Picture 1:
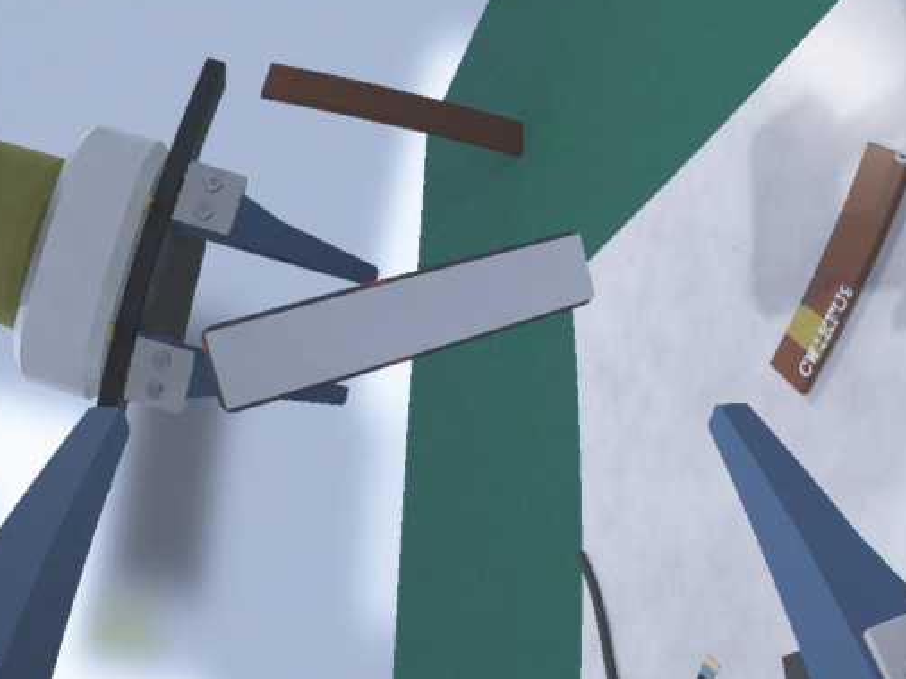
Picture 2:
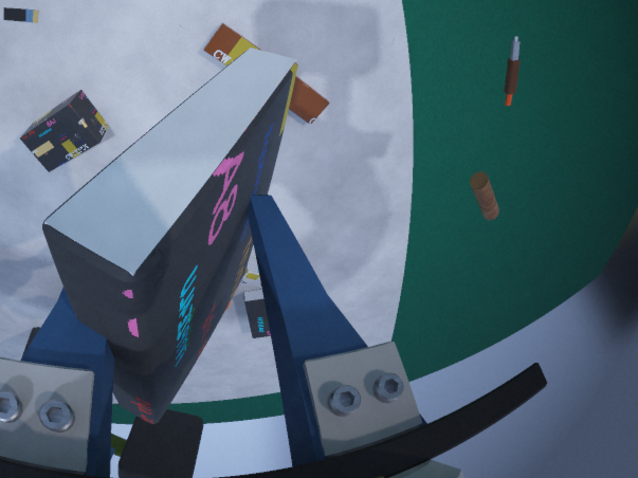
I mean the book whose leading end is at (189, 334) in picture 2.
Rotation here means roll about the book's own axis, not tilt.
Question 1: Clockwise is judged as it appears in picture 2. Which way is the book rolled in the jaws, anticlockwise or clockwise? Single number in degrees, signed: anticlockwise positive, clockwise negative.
-31
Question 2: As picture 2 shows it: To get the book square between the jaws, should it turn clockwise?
No
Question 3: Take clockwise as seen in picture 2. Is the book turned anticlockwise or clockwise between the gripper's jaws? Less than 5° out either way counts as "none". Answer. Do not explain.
Clockwise
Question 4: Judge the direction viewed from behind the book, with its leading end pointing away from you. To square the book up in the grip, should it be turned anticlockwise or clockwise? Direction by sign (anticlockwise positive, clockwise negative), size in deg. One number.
31
